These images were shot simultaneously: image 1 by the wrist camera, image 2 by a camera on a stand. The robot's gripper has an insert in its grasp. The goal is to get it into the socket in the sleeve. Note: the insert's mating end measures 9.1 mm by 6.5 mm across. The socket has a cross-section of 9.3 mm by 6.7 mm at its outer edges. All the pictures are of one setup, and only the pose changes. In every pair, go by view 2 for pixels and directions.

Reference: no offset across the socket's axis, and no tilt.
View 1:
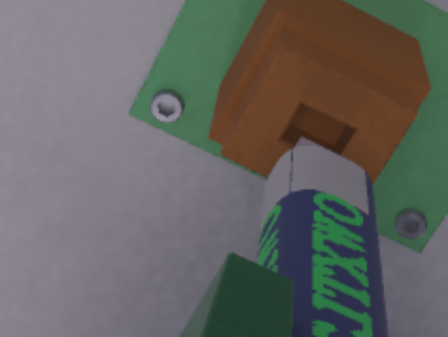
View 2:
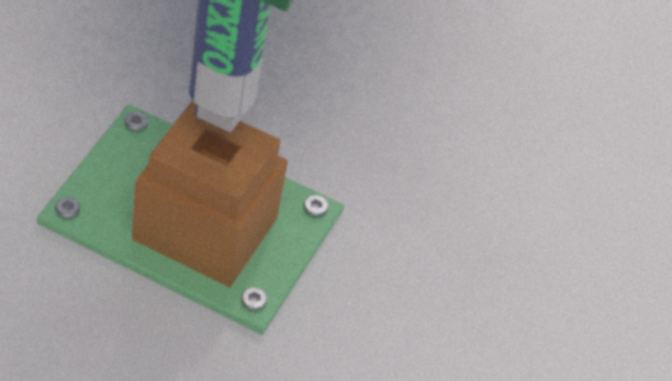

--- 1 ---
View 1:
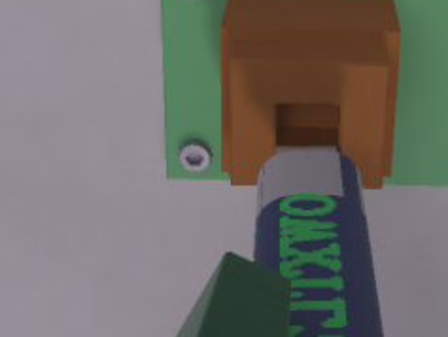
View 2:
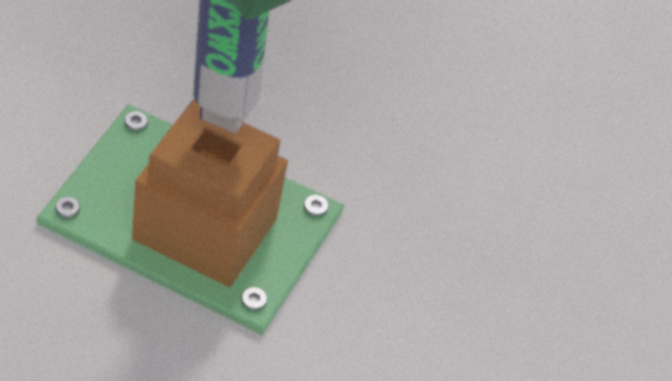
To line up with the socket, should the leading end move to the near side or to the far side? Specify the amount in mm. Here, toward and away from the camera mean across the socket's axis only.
Near side, 2.9 mm
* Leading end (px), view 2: (224, 117)
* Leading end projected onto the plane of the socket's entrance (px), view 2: (221, 137)

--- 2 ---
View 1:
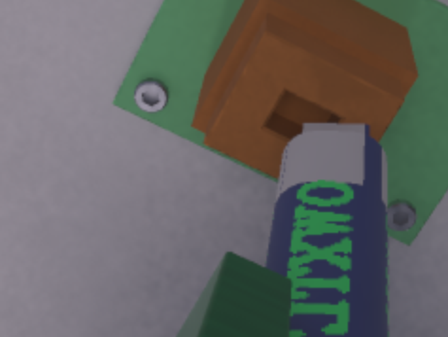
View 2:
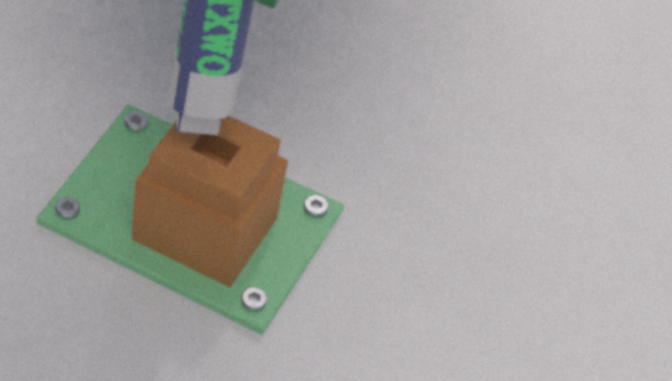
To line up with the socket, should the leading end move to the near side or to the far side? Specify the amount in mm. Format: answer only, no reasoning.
Far side, 1.4 mm
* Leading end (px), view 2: (197, 123)
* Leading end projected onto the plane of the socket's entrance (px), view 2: (194, 148)

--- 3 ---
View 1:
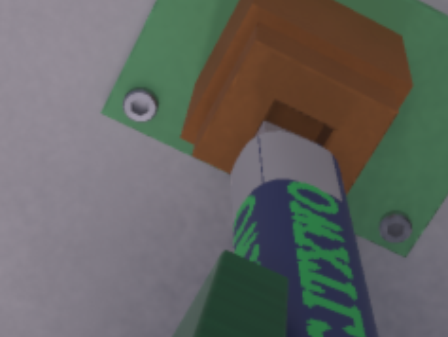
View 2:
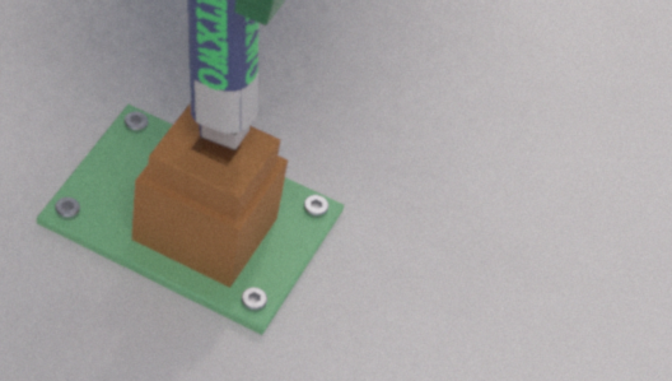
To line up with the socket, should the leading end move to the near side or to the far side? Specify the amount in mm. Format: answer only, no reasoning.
Near side, 0.6 mm
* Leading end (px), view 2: (224, 133)
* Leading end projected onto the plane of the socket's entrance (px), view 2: (222, 145)

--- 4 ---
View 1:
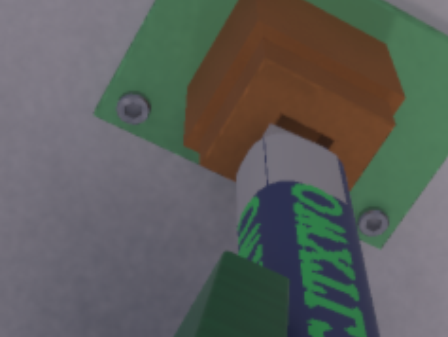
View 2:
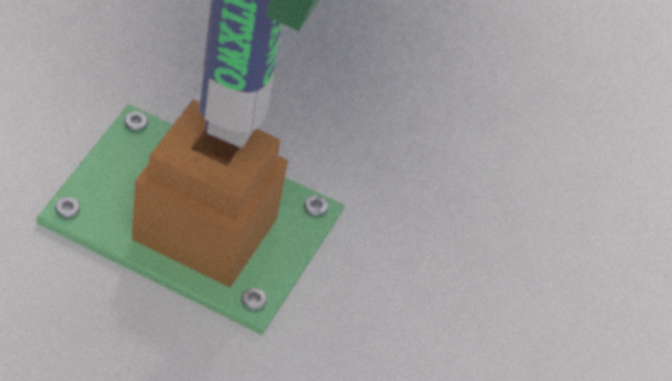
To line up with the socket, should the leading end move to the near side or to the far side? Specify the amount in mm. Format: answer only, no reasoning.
Far side, 4.5 mm
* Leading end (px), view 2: (230, 130)
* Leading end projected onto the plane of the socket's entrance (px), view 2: (225, 163)
